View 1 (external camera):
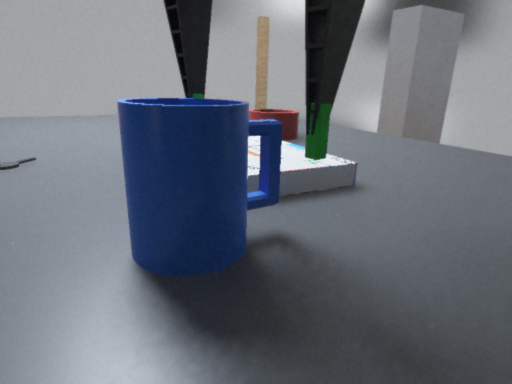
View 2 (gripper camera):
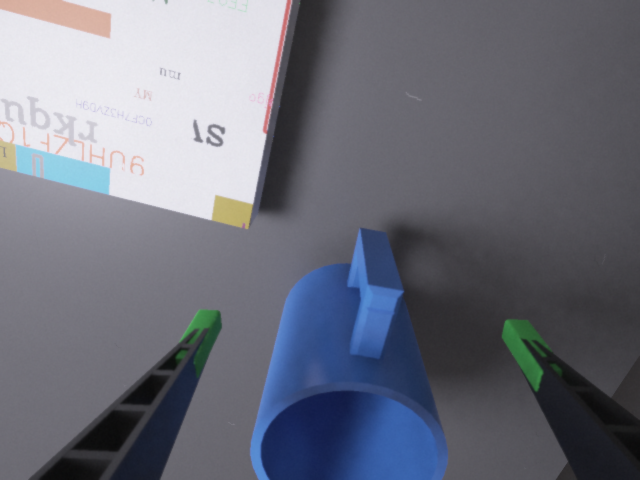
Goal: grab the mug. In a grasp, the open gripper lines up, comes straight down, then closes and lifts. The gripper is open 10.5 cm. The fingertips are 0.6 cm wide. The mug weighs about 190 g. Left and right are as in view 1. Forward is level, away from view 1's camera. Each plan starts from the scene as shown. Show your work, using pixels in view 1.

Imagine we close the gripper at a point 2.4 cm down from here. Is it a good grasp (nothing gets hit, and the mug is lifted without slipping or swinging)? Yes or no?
Open fingertips: (199, 163) and (305, 199)
Their height above the table: 3.8 cm
Way in: clear.
The fingers overlap it by 3.8 cm from their tips.
Width at the pads: 2.5 cm
Once gripped, the pads press on it head-on.
Weight: about 190 g
Center of mass: (198, 186), 3.3 cm horizontally from the middle of where it's gripped
The pads can hold that.
Answer: Yes

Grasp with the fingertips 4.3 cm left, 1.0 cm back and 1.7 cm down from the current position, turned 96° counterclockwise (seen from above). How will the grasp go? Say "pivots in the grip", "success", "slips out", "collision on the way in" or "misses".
Open fingertips: (88, 187) and (235, 158)
Their height above the table: 4.5 cm
Way in: clear.
The fingers overlap it by 4.3 cm from their tips.
Width at the pads: 6.5 cm
Once gripped, the pads press on it about 10° from head-on.
Weight: about 190 g
Center of mass: (198, 186), 2.0 cm horizontally from the middle of where it's gripped
The pads can hold that.
Answer: success

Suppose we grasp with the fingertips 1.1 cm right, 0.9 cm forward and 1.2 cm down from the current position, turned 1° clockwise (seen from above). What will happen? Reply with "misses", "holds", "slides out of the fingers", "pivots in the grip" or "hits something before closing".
Open fingertips: (215, 146) and (322, 174)
Their height above the table: 5.0 cm
Way in: clear.
The fingers overlap it by 2.6 cm from their tips.
Width at the pads: 1.1 cm
Once gripped, the pads press on it head-on.
Weight: about 190 g
Center of mass: (198, 186), 4.8 cm horizontally from the middle of where it's gripped
The pads can hold that.
Answer: holds

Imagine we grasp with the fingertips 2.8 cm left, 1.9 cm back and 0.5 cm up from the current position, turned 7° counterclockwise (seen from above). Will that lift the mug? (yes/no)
Open fingertips: (144, 128) and (265, 152)
Their height above the table: 6.6 cm
Way in: clear.
The fingers overlap it by 2.1 cm from their tips.
Width at the pads: 6.7 cm
Once gripped, the pads press on it head-on.
Weight: about 190 g
Center of mass: (198, 186), 0.1 cm horizontally from the middle of where it's gripped
The pads can hold that.
Answer: yes

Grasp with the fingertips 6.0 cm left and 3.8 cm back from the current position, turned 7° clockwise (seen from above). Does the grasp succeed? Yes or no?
Open fingertips: (105, 136) and (164, 173)
Their height above the table: 6.2 cm
Way in: clear.
The fingers overlap it by 2.5 cm from their tips.
They meet a corner or a slope.
That's too steep for friction to hold.
Answer: No
